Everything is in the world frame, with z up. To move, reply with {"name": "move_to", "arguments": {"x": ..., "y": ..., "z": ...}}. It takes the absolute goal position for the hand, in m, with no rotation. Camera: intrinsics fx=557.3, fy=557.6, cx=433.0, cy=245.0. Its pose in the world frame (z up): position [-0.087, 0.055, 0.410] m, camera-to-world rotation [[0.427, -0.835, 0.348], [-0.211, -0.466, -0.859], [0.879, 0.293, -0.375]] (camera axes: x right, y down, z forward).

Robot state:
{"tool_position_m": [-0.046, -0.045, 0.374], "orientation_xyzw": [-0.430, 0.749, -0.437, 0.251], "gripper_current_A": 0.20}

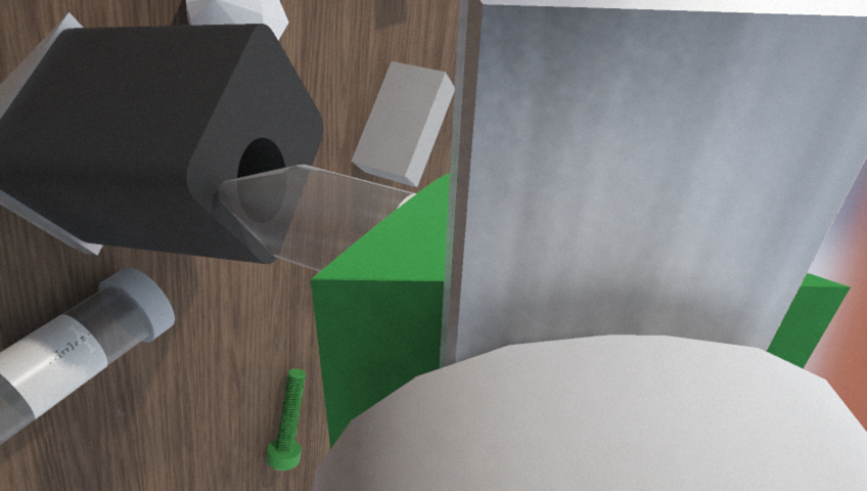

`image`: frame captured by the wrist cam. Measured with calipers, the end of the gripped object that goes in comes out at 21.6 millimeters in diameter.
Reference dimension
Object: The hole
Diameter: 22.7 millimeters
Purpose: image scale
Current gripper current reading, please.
0.20 A
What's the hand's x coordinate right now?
-0.046
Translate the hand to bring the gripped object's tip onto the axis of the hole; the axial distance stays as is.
{"name": "move_to", "arguments": {"x": -0.034, "y": -0.059, "z": 0.371}}
